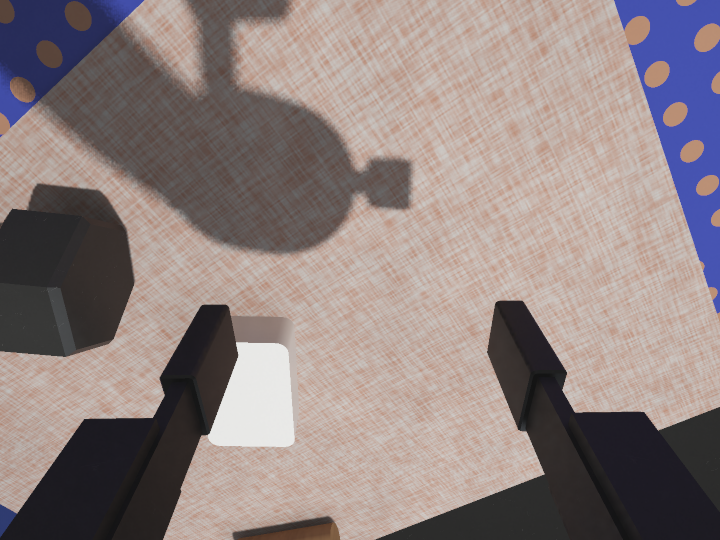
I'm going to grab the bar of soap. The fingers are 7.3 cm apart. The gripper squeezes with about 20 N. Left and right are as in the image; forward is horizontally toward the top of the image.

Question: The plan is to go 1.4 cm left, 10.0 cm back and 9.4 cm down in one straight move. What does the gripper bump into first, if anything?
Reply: The bar of soap
